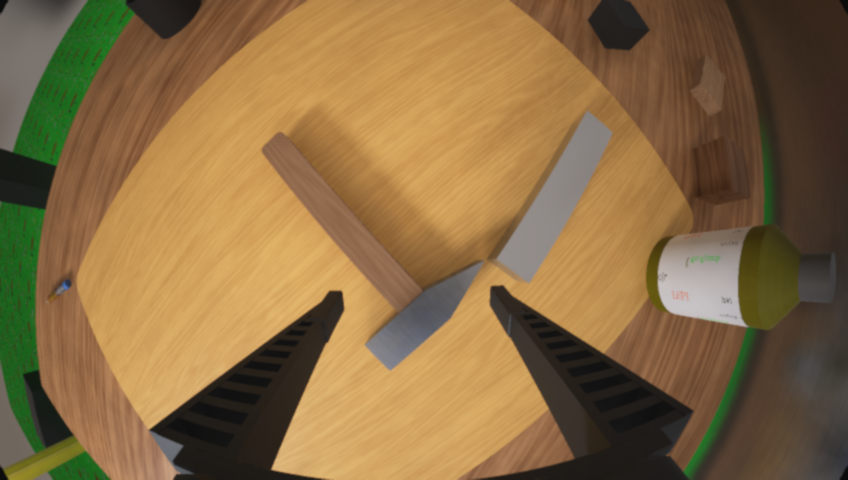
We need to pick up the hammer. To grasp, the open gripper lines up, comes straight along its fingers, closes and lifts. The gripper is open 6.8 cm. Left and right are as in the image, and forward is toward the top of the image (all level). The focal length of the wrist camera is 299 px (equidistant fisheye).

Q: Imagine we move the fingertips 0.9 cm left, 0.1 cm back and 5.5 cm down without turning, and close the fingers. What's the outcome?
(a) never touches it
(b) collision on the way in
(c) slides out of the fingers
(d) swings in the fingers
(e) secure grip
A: b

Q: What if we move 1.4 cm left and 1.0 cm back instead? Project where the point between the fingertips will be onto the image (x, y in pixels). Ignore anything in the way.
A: (386, 319)

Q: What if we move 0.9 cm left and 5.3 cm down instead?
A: (403, 288)
